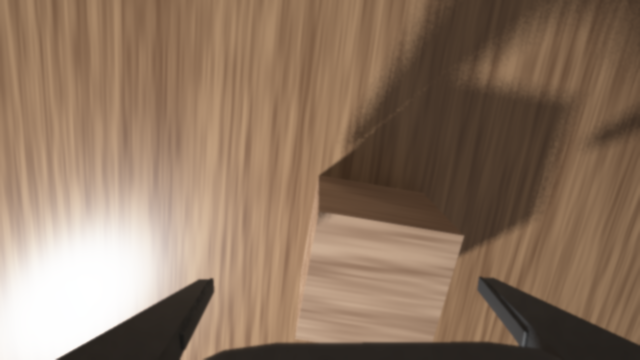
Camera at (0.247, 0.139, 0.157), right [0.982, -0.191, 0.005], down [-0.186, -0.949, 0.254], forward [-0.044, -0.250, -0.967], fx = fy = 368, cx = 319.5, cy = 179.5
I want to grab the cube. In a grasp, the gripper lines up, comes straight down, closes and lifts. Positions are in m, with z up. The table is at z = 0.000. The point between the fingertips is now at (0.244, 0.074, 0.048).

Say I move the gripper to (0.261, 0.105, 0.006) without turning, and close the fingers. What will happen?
The fingers miss it, and close on air.

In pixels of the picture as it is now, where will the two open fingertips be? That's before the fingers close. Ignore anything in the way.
(262, 159) and (470, 159)

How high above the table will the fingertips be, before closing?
0.006 m

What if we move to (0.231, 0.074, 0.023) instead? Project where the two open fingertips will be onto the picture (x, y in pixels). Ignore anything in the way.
(199, 256) and (417, 255)

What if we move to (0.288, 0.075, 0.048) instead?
(346, 258) and (613, 256)

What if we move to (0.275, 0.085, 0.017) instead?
(303, 207) and (518, 206)

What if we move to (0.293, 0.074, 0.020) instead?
(353, 225) and (570, 224)
